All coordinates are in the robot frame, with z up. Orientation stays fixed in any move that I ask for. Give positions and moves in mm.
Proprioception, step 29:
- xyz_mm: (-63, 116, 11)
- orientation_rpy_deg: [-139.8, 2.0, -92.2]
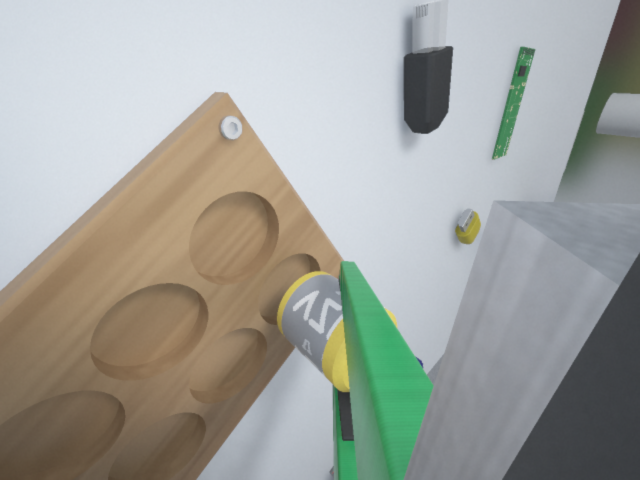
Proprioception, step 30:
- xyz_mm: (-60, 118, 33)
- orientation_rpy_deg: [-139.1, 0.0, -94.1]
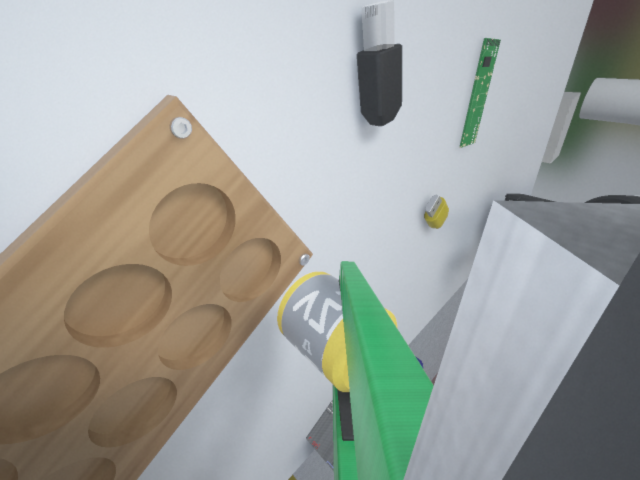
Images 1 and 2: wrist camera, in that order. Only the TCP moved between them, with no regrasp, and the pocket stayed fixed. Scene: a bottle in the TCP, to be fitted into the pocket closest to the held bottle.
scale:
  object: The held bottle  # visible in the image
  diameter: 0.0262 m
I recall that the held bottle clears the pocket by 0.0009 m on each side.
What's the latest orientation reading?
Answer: [-139.1, 0.0, -94.1]
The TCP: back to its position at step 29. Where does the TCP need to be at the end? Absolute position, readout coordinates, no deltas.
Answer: (-63, 116, 11)
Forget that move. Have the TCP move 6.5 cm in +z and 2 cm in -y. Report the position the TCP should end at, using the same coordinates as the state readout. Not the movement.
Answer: (-60, 98, 98)
